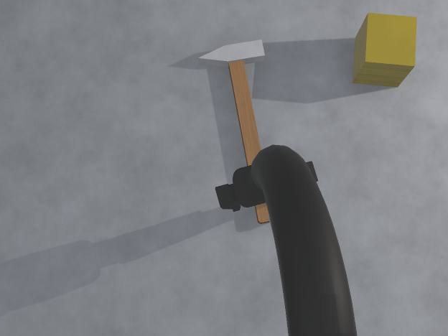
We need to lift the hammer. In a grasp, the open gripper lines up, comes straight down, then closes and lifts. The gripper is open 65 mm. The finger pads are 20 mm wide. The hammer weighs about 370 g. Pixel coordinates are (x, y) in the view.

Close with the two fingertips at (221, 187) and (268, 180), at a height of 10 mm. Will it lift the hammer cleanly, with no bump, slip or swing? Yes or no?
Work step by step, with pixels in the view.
Way in: clear.
The fingers overlap it by 8 mm from their tips.
Width at the pads: 22 mm
Once gripped, the pads press on it head-on.
Weight: about 370 g
Center of mass: (238, 66), 167 mm horizontally from the middle of where it's gripped
That's more twist than the pads can resist.
Answer: No
